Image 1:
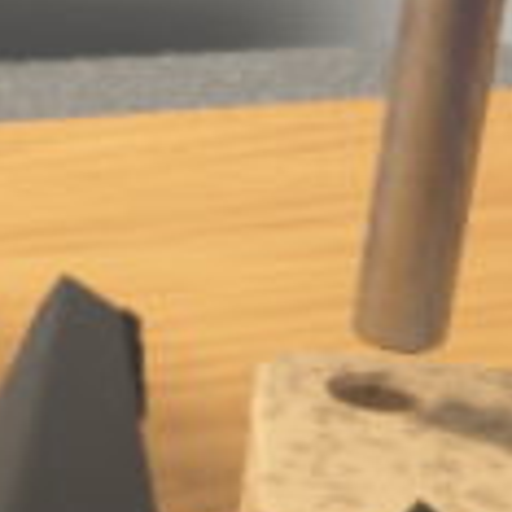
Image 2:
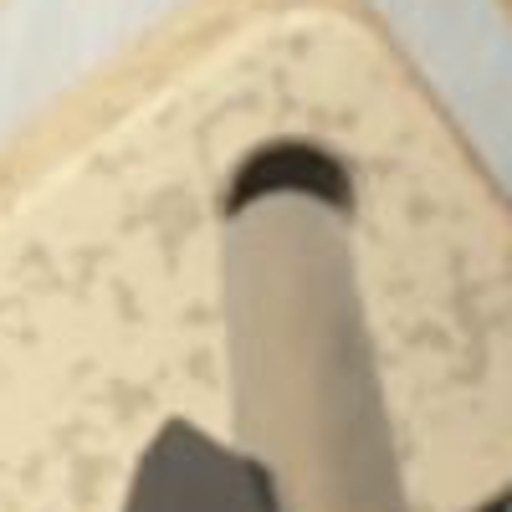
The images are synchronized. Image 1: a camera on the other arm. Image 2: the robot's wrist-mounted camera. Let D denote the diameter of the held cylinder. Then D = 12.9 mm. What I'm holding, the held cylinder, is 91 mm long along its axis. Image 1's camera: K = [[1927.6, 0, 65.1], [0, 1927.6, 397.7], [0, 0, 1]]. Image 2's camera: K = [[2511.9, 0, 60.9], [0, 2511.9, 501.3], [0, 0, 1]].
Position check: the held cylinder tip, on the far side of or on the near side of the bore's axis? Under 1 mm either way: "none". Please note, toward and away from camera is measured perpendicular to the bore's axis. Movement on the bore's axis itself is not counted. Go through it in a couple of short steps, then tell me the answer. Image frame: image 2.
Image 2: tip at (286, 253), bore at (292, 211)
Image 1: tip at (398, 338), bore at (383, 392)
Let g be the gap along the axis, d the offset away from image 2's camera, and s the offset to the right in image 2
s ≈ -1.5 mm
In image 2 it looks 3.8 mm out along the axis: 0.28 g + 0.96 d + 0.01 s = 3.8
In image 1 it looks 7.5 mm out along the axis: 0.94 g - 0.1 d + 0.32 s = 7.5
Solving: g = 8.6 mm, d = 1.5 mm
So: far side
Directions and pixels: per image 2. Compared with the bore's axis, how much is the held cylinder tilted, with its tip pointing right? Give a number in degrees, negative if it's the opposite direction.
1
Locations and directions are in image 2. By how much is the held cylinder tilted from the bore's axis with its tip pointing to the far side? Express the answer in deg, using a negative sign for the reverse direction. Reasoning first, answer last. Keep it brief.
Tip at (286, 253)
50 mm back along its center line: (314, 456)
If it were straight, that would be at (324, 438)
The difference has a component of 15.9 px to the far side
At about 11.75 px/mm, that's 15.9 / 11.75 = 1.4 mm
Its back end leans asin(1.4 / 50) = 2° that way, so its tip points to the near side
So: -2
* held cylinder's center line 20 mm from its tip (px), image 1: (421, 195)
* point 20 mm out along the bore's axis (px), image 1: (403, 252)
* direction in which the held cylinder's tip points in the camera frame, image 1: [-0.08, 0.92, 0.39]
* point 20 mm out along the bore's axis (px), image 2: (306, 271)
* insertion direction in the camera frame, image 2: [0.02, -0.38, 0.92]
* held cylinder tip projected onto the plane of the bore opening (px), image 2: (280, 228)
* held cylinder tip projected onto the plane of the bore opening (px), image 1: (389, 397)
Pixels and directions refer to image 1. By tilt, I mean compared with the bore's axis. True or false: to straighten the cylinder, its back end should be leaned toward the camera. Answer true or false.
false
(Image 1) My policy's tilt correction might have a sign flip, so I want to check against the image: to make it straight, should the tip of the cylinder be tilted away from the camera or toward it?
The tip should be tilted toward the camera.
